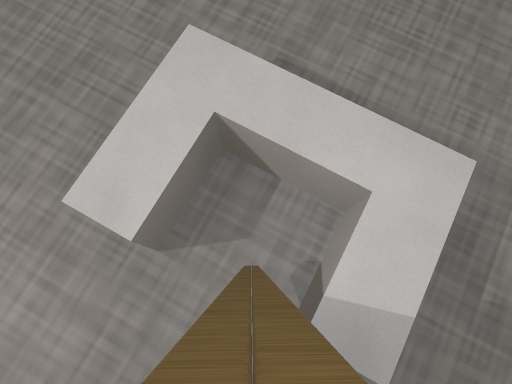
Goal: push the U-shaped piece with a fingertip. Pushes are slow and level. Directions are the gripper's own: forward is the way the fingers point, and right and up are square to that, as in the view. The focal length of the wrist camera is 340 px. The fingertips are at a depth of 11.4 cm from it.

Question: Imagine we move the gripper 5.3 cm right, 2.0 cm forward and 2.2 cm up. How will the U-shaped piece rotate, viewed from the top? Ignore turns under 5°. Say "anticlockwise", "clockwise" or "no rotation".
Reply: anticlockwise

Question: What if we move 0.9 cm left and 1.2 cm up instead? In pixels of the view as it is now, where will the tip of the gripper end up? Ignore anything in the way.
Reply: (221, 244)

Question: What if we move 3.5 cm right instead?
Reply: (355, 271)
